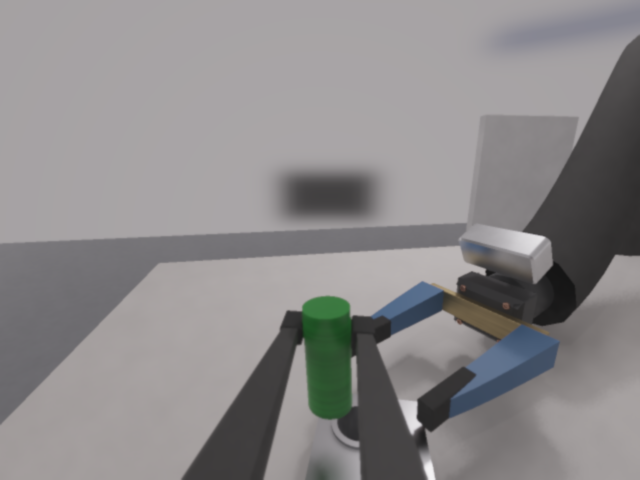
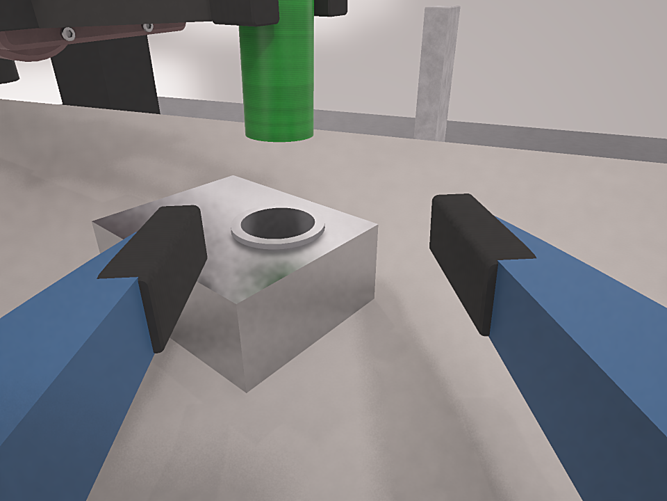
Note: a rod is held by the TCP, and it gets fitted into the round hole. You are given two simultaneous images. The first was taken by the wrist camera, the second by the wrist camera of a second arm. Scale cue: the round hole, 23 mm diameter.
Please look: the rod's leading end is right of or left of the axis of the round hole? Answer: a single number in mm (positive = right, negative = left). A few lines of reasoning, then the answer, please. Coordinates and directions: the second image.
Tip at [279, 134], round hole at [278, 222]
Gap along the axis ≈ 22.8 mm
Pushed straight in, it lands at [283, 200]
Its miss has a component of 6.1 px right
Scale that way ≈ 3.07 px/mm
Offset = 6.1 / 3.07 = 2.0 mm
Answer: 2.0

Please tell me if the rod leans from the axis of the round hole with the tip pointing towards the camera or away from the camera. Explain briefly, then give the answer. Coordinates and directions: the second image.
If it were straight, the rod would be seen about 76° from end-on
It's seen about 77° from end-on
Its top leans 77 - 76 = 1° away from the camera, so its tip points towards the camera
Answer: towards

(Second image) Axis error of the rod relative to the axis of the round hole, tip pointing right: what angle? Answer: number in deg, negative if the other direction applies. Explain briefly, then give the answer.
Tip at [279, 134]
30 mm back along its center line: [276, 31]
If it were straight, that would be at [274, 31]
The difference has a component of 2.2 px right
At about 3.44 px/mm, that's 2.2 / 3.44 = 0.6 mm
Its top leans asin(0.6 / 30) = 1° that way, so its tip points left
Answer: -1

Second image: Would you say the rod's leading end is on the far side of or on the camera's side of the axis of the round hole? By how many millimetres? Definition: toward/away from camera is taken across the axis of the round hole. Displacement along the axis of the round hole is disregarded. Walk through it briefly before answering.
The second image: tip at [279, 134], round hole at [278, 222]
The first image: tip at [330, 401], round hole at [358, 422]
Let g be the gap along the axis, d the offset away from the second image's camera, and s the offset to the right in the second image
s ≈ 2.0 mm
In the second image it looks 28.2 mm out along the axis: 0.91 g + 0.42 d = 28.2
In the first image it looks 7.7 mm out along the axis: 0.7 g - 0.51 d + 0.5 s = 7.7
Solving: g = 22.7 mm, d = 18.0 mm
Answer: far side, 18.0 mm
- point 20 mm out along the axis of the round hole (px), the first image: [359, 392]
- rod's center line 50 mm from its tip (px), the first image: [326, 310]
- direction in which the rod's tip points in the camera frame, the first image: [0.04, 0.96, 0.27]
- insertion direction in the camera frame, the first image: [0.00, 0.96, 0.27]
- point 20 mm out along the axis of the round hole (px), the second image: [274, 159]
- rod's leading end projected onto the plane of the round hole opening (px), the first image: [329, 437]

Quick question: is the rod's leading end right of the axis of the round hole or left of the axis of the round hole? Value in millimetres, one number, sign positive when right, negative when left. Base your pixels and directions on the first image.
-14.6

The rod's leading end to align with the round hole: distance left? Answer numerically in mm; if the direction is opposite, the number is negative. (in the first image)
-14.6
